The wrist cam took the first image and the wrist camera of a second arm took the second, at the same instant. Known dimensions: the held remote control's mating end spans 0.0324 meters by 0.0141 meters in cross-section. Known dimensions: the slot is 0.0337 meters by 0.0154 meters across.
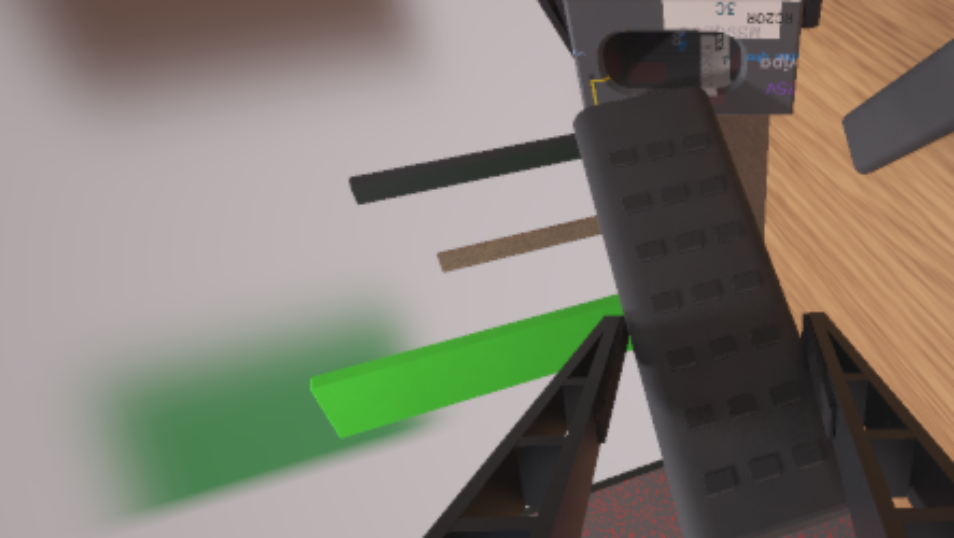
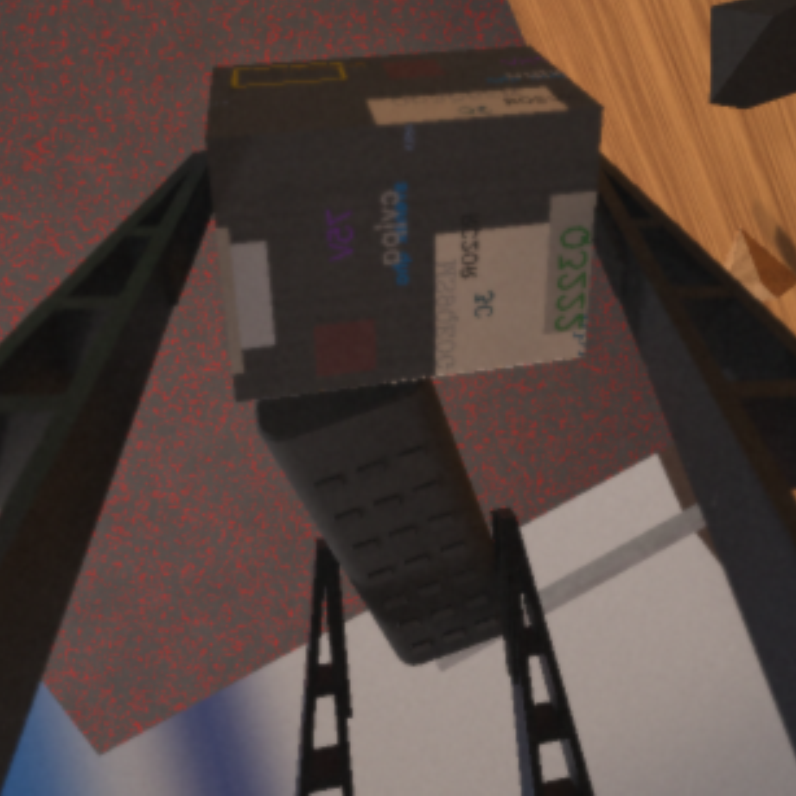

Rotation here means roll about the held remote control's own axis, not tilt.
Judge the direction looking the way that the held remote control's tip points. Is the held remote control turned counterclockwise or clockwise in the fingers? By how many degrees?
clockwise, 1.7°
